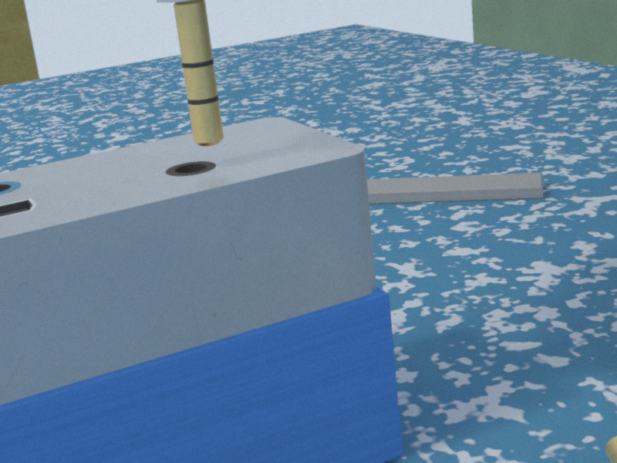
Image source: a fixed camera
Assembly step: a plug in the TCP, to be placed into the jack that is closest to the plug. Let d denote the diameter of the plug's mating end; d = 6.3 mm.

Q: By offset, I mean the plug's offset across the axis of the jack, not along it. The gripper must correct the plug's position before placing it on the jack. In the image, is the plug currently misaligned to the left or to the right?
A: To the right
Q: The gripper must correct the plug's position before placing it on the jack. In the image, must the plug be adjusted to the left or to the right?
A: To the left
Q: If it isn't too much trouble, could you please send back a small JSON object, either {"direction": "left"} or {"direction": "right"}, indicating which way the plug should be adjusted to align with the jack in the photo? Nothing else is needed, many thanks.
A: {"direction": "left"}
